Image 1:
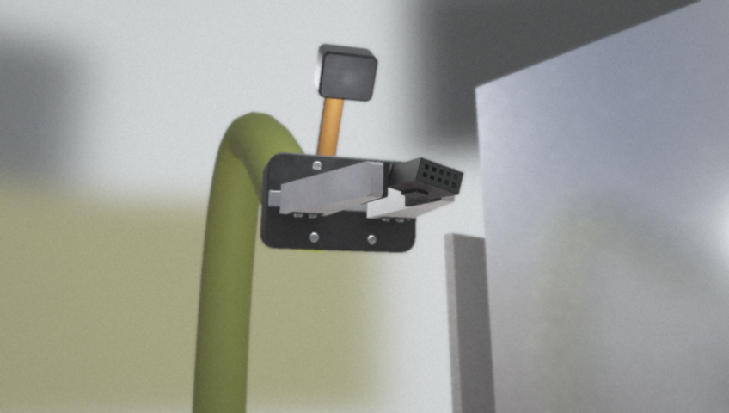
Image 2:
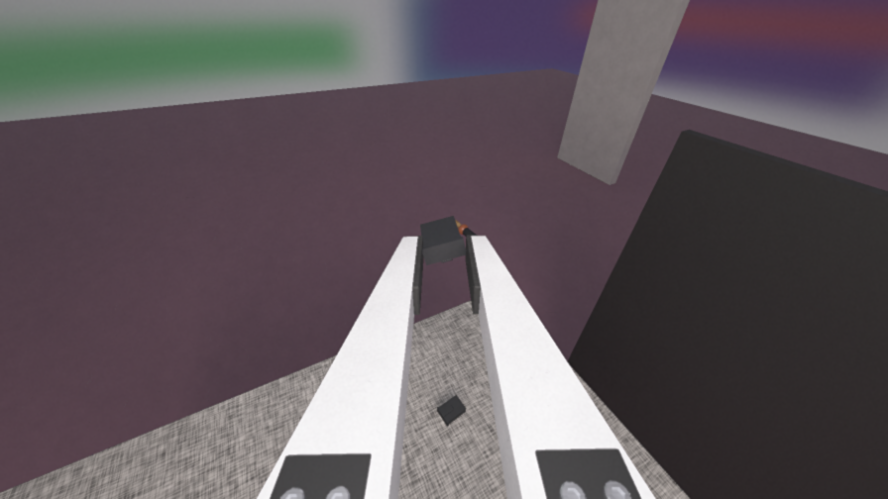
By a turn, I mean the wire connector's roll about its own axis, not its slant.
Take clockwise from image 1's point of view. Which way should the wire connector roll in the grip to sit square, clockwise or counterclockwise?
counterclockwise
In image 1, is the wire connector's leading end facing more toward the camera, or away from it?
toward
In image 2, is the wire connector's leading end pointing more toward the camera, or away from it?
away
